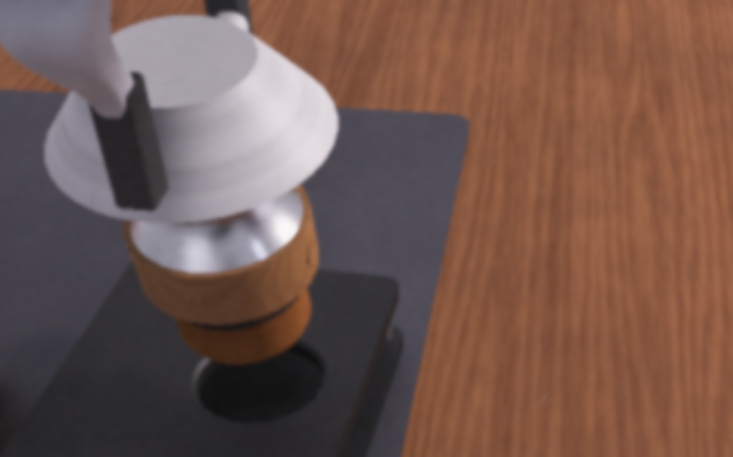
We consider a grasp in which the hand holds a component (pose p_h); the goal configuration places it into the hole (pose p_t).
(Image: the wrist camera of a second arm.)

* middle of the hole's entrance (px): (259, 376)
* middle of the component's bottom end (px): (246, 318)
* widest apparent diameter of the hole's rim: 128 px
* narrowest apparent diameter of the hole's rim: 81 px
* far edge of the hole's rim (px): (250, 338)
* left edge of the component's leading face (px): (183, 331)
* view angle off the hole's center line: 49 degrees
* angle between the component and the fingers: 6 degrees
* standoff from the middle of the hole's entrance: 18.8 mm
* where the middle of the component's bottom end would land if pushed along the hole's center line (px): (259, 376)
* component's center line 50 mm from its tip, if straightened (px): (204, 130)
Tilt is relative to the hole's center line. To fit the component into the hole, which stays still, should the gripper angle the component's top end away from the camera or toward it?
Angle the top end 5 degrees away from the camera.
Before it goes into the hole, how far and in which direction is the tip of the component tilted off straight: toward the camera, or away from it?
5° away from the camera
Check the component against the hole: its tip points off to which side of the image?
Right
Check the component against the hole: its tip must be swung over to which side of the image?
Left
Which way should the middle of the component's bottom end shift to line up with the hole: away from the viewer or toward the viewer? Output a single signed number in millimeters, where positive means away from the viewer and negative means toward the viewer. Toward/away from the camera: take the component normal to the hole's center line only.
-0.1
